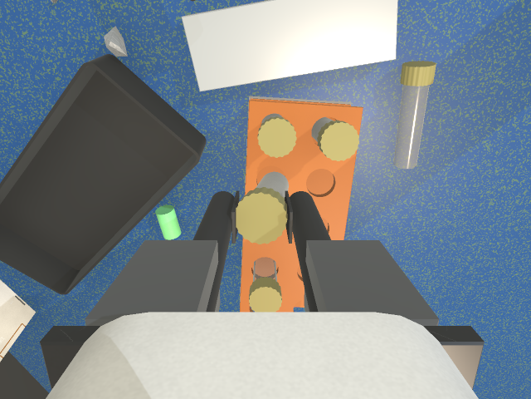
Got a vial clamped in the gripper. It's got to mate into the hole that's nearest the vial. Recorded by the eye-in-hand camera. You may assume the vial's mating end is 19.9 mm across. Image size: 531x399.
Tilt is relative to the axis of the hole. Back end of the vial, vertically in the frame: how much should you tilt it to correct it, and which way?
5°, down
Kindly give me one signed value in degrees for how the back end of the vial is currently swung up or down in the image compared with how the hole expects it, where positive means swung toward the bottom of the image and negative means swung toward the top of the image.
-5°
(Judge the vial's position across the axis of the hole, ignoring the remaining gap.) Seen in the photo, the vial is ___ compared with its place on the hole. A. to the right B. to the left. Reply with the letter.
A
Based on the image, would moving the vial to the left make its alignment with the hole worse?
No
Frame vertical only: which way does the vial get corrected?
Toward the bottom
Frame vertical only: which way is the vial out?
Toward the top
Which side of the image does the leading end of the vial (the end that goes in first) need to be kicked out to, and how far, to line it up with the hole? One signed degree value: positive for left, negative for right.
6°
